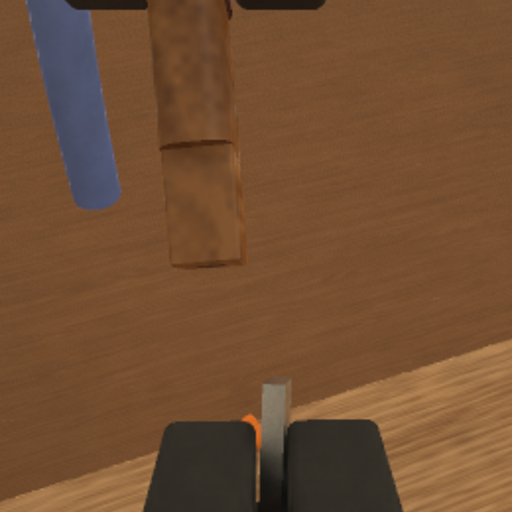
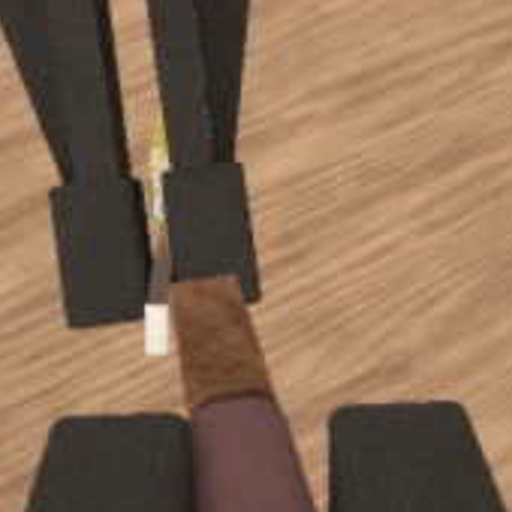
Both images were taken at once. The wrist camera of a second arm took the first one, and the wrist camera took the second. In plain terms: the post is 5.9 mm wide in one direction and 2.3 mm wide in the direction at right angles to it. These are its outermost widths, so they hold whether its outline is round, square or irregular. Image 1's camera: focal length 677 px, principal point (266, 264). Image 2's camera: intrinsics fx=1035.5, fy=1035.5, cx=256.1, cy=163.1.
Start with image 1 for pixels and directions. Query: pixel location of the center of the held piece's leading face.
(212, 266)

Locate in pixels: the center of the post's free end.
(277, 380)

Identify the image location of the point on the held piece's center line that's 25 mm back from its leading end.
(191, 14)

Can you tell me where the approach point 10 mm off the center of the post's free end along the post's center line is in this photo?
(281, 285)

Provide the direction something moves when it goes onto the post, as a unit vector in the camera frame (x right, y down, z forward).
[-0.04, 1.00, -0.02]

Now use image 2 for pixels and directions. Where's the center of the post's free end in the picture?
(156, 330)

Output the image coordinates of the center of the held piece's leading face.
(208, 324)

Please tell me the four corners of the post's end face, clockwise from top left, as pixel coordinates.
(145, 305), (166, 305), (166, 353), (145, 353)

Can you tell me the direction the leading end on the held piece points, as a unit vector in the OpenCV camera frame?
[-0.14, -0.29, 0.95]

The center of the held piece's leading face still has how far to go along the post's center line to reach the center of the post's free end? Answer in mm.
12 mm

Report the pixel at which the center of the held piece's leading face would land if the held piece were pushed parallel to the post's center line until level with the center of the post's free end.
(211, 276)

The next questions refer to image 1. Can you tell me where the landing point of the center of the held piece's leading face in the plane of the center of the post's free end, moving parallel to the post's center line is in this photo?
(207, 386)

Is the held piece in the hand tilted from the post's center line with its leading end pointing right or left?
Right

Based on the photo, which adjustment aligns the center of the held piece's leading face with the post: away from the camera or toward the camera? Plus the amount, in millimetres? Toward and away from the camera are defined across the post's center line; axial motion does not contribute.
Away, 5 mm

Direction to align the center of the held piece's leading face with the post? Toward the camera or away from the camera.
Away

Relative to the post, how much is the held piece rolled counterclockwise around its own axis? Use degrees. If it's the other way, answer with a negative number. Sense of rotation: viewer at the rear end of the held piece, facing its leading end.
7

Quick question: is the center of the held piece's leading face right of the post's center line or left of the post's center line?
Left

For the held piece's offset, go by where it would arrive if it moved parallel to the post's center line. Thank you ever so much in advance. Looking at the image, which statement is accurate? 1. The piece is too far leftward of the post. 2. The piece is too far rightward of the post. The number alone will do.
1

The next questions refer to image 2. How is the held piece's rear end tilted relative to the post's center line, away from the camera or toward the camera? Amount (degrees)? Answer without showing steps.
Toward, 1°
